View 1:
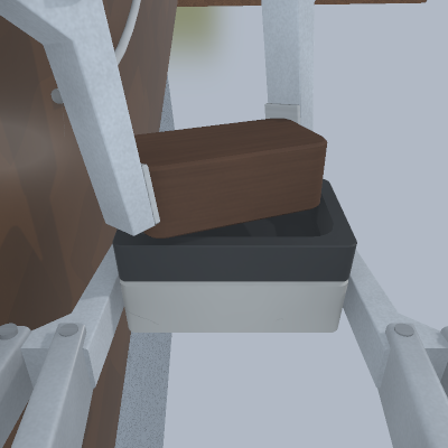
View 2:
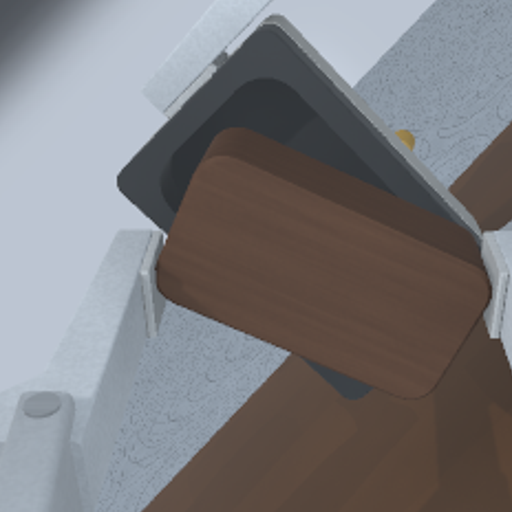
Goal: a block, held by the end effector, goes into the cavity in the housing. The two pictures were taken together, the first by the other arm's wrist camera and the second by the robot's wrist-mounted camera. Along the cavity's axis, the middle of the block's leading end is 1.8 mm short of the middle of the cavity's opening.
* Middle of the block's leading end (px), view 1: (224, 203)
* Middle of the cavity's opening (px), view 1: (233, 207)
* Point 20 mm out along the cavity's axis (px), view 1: (234, 146)
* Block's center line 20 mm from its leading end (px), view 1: (223, 139)
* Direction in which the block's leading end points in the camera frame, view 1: [0.01, 0.84, 0.55]
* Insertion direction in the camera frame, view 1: [0.00, 0.81, 0.59]
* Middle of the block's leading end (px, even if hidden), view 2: (325, 242)
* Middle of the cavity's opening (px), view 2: (313, 231)
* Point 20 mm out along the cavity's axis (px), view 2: (311, 269)
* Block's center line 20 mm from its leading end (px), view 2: (321, 286)
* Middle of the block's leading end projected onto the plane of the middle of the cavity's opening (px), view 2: (325, 239)
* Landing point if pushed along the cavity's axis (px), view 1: (224, 208)

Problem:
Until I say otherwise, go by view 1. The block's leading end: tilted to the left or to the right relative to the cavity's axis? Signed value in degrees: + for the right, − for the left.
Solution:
1

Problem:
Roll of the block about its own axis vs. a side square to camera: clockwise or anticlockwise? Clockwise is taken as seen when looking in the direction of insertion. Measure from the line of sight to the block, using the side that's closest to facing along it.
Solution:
Anticlockwise

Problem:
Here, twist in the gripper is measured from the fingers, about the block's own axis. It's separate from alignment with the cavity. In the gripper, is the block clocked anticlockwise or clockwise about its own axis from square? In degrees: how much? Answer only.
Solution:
Clockwise, 25 deg

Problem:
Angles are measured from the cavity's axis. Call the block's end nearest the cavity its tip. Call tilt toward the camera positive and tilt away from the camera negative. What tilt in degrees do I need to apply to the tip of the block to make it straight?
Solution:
-3°

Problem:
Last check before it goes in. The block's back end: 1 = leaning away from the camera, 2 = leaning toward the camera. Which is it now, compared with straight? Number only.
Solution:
1

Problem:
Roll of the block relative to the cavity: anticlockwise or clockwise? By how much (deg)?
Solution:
Anticlockwise, 21 deg

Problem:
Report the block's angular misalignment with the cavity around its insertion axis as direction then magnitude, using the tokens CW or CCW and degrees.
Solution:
CCW 21

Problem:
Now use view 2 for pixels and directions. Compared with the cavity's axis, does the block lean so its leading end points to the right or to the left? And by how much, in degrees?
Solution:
Right, 1 deg

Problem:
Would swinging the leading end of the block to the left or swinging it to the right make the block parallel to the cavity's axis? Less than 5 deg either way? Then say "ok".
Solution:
ok

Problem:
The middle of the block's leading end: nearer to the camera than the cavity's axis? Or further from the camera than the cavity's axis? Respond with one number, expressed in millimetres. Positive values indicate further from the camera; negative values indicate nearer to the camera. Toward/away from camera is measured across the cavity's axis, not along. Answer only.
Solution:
1.6

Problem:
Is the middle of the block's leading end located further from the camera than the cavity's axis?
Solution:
Yes
